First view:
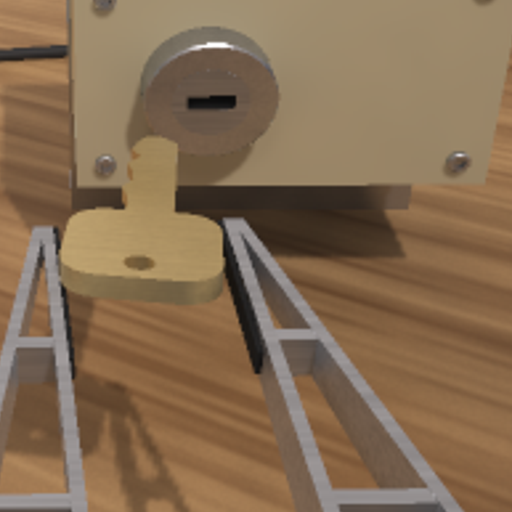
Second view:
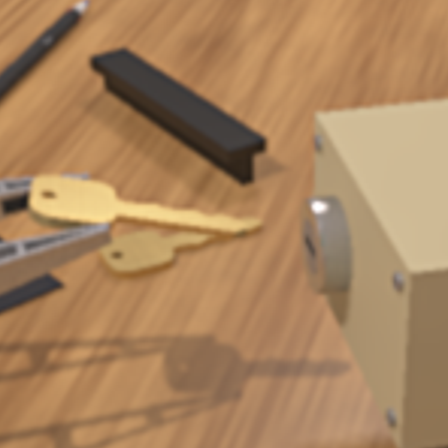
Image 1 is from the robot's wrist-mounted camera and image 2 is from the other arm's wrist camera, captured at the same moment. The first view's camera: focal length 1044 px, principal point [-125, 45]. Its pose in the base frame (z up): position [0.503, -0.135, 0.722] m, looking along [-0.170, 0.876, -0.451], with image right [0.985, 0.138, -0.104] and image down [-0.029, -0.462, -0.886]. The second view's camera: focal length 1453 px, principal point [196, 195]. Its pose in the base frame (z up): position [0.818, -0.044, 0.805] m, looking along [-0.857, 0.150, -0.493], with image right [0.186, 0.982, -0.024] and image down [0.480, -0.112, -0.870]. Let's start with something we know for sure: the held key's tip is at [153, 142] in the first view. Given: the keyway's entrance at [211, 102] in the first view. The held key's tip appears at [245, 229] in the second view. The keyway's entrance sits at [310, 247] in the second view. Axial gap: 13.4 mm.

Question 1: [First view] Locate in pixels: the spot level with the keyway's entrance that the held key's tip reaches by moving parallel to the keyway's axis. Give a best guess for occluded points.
[146, 102]

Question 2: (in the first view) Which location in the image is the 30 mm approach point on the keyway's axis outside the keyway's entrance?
[238, 201]

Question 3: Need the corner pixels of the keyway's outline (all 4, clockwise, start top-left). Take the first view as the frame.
[186, 96], [236, 95], [235, 109], [186, 110]

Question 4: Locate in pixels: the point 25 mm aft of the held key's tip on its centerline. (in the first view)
[147, 200]

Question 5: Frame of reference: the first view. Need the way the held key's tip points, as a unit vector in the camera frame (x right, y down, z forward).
[0.28, -0.26, 0.92]

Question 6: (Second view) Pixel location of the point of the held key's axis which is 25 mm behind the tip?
[145, 214]

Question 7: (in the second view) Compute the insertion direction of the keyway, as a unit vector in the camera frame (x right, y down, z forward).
[0.98, -0.11, 0.15]

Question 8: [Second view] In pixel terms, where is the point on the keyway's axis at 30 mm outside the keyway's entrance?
[187, 261]

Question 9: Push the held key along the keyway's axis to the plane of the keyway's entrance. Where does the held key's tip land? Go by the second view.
[299, 222]

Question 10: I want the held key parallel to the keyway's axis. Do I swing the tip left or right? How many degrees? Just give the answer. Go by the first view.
4.7 deg left

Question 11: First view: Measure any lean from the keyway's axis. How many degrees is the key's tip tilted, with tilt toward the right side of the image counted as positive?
4.7°

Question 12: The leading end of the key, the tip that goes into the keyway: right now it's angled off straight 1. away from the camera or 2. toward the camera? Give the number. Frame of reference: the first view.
1
